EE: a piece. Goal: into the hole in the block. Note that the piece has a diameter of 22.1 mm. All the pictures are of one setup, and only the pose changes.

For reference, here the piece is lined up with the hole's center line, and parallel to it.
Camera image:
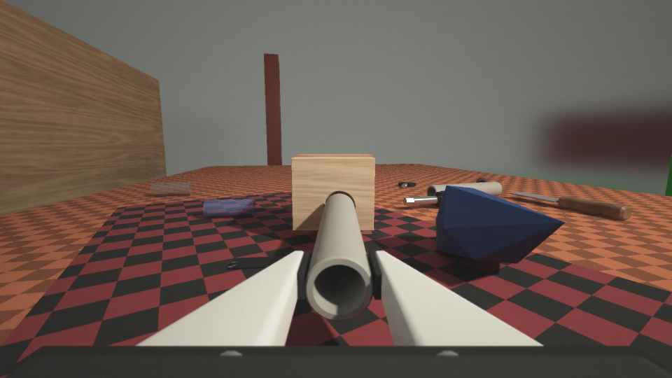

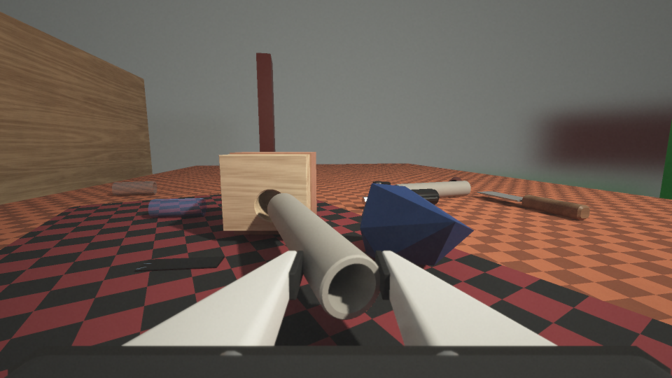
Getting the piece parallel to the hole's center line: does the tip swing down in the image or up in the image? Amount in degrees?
Down, 1°
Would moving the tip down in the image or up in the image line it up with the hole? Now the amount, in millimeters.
Up, 1 mm
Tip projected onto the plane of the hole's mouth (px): [284, 206]
